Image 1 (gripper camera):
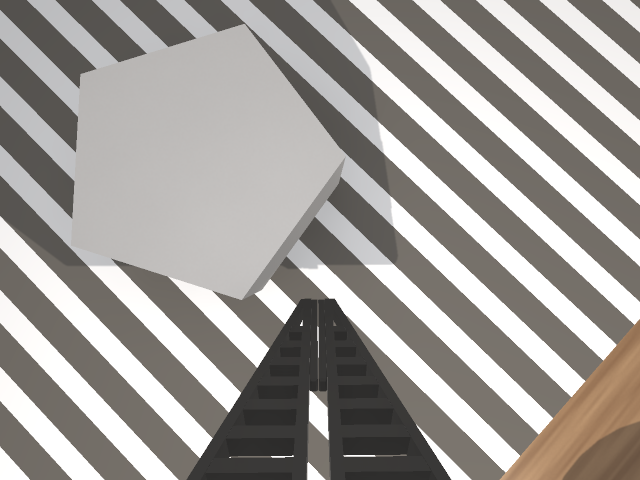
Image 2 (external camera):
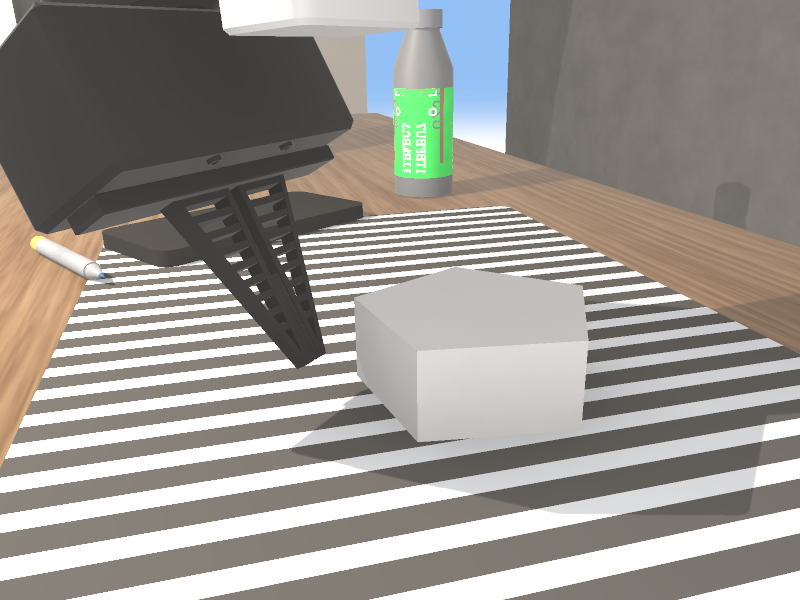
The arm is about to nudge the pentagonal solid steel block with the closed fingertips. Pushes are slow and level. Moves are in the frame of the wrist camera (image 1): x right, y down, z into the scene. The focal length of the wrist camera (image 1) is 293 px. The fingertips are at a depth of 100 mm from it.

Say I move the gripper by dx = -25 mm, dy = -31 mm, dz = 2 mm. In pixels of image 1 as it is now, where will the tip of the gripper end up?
(245, 213)

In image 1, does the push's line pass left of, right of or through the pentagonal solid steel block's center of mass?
Through it

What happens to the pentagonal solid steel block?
It slides along with almost no turn.

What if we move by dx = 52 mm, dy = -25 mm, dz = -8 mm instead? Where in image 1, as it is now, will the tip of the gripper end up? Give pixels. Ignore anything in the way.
(482, 228)

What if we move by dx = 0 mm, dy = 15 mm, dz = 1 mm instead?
(317, 347)
